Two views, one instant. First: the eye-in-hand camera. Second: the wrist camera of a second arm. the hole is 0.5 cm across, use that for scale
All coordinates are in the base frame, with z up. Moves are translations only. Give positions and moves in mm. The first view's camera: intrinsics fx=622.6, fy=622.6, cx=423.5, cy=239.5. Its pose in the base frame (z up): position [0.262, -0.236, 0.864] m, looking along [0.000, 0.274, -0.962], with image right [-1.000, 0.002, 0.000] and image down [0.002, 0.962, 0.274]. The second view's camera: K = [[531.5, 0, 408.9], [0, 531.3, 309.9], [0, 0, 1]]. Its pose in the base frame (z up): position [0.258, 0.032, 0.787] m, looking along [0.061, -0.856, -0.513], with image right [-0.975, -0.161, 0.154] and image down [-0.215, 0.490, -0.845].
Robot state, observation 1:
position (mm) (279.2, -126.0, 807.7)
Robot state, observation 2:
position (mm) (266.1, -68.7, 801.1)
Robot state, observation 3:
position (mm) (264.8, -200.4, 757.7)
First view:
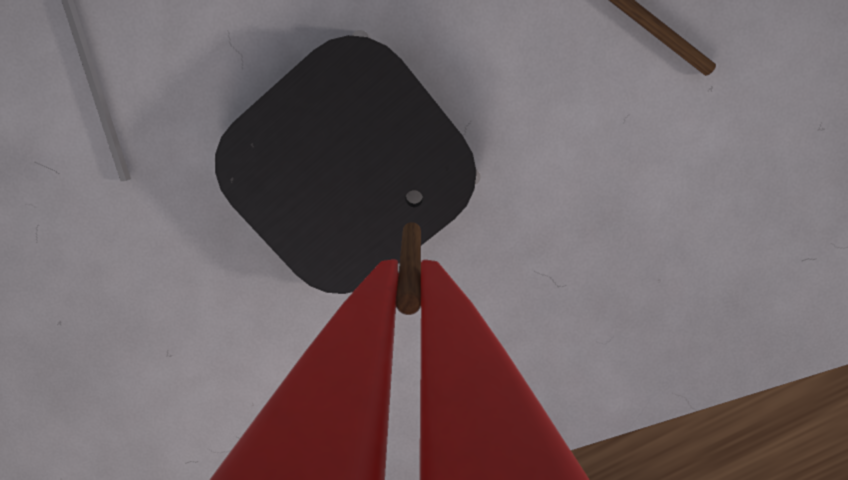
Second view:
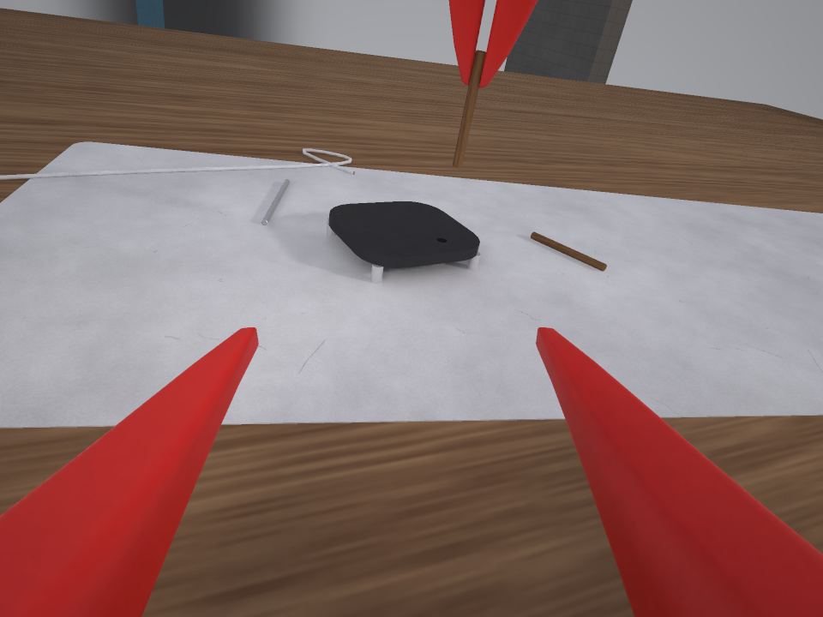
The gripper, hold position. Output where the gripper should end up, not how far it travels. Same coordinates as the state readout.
(264.8, -200.4, 757.7)
